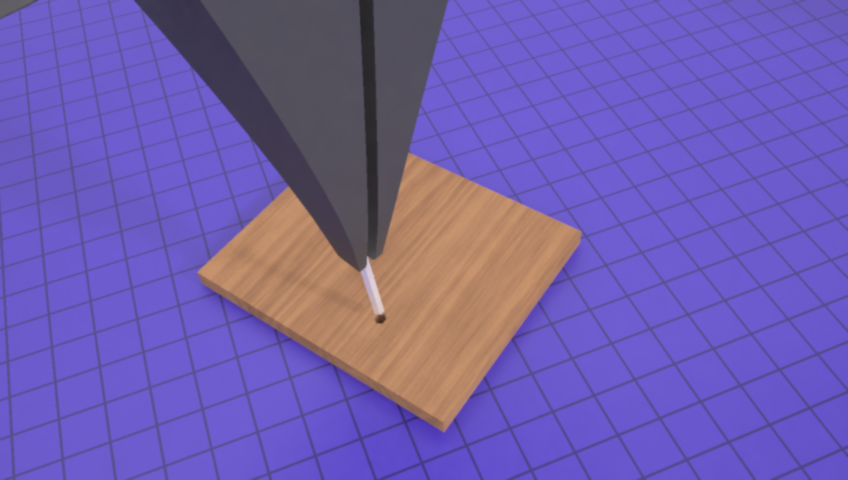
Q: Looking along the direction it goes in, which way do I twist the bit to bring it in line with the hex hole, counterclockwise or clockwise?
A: Twist it 10° counterclockwise.
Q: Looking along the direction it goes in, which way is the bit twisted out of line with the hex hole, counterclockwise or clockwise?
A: It's twisted 10° clockwise out of line.
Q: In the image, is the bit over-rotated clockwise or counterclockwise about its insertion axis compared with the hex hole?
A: clockwise
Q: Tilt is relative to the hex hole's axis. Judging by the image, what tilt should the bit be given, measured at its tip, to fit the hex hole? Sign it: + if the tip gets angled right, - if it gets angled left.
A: -5°
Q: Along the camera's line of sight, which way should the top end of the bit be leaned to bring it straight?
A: Toward the camera
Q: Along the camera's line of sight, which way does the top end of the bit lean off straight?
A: Away from the camera
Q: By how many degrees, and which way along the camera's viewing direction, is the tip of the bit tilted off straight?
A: 4° toward the camera
